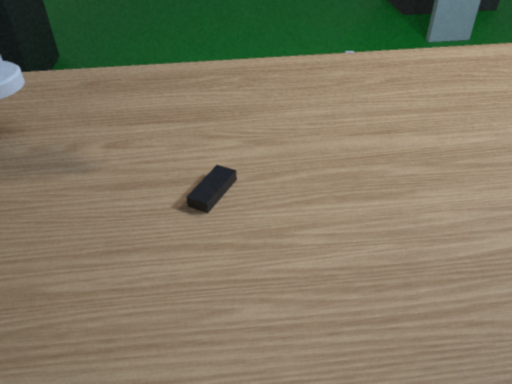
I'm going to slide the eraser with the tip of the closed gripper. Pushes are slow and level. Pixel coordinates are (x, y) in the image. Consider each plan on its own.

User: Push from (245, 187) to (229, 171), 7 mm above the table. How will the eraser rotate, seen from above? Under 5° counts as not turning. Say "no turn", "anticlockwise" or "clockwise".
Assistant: anticlockwise

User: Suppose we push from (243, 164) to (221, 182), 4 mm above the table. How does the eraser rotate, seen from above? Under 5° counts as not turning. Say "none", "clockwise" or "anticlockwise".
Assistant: none

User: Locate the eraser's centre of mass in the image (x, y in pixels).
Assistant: (212, 187)

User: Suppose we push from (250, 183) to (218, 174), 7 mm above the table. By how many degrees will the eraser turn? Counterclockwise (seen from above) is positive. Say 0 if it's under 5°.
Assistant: 45

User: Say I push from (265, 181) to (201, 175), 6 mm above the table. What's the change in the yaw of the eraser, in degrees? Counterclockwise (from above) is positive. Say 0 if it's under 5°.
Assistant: 68

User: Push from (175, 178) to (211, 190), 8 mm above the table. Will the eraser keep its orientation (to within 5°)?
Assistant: No.

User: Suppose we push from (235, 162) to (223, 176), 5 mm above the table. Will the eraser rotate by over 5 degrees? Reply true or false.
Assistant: false

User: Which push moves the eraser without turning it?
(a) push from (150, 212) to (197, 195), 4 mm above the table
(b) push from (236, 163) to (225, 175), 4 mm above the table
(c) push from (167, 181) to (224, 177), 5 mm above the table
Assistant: (b)

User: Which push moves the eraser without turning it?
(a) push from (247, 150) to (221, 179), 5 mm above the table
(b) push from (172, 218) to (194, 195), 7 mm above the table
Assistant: (a)

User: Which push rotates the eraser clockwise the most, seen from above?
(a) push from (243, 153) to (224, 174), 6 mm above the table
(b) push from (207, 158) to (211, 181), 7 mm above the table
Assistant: (b)
